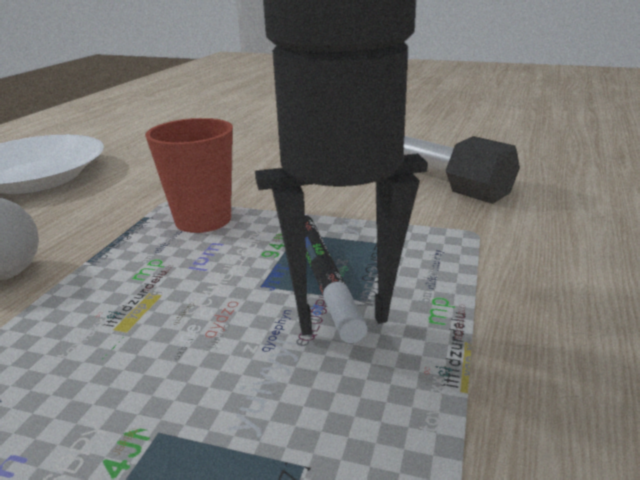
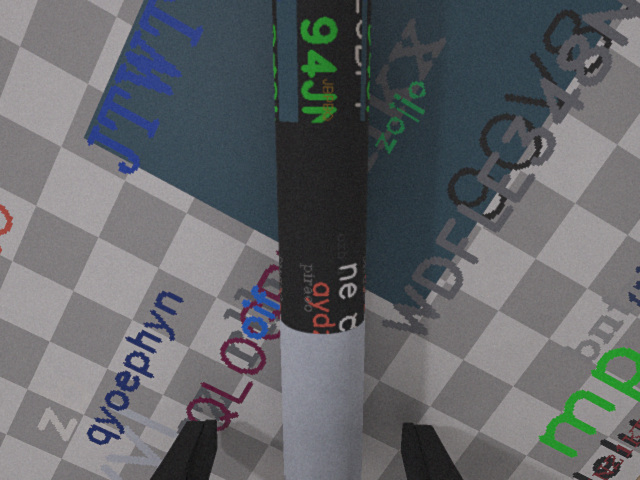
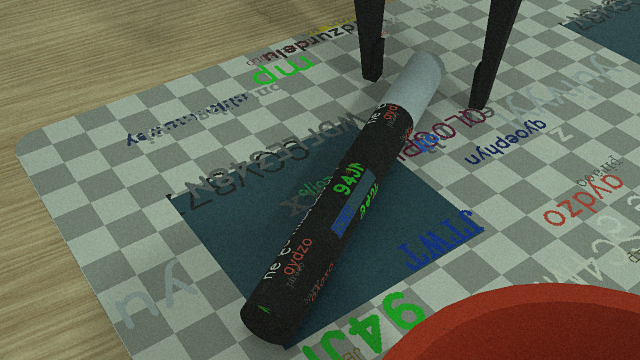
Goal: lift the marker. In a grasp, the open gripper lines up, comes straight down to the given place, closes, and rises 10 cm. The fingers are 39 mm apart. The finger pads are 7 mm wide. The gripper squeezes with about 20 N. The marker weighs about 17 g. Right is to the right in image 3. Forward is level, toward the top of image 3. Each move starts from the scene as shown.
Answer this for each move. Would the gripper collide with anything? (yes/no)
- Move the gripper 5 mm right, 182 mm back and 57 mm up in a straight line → yes
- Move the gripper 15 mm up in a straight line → no
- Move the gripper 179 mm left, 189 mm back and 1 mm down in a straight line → yes
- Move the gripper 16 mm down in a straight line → yes
